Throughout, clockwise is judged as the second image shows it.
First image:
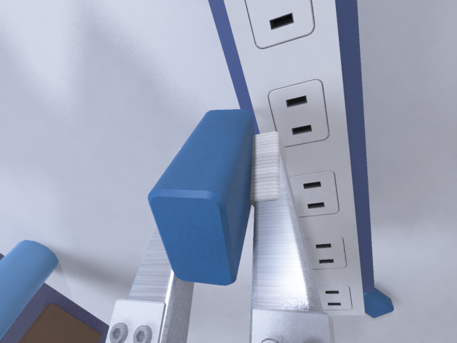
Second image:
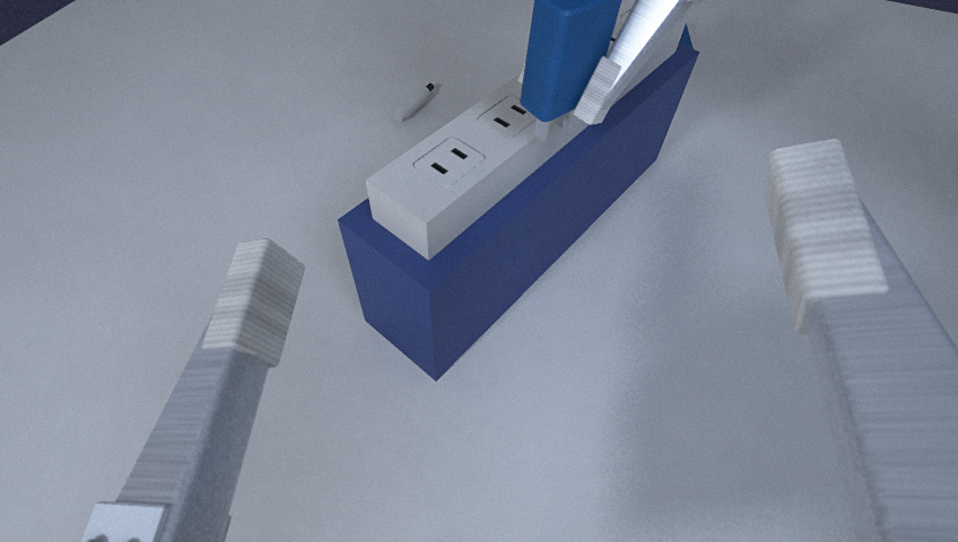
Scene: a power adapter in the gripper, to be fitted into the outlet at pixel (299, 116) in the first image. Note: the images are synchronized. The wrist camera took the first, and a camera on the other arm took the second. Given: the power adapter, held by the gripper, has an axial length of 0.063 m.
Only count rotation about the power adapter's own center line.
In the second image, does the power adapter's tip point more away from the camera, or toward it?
Away
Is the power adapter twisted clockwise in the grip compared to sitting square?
Yes
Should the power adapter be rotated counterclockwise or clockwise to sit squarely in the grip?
Counterclockwise
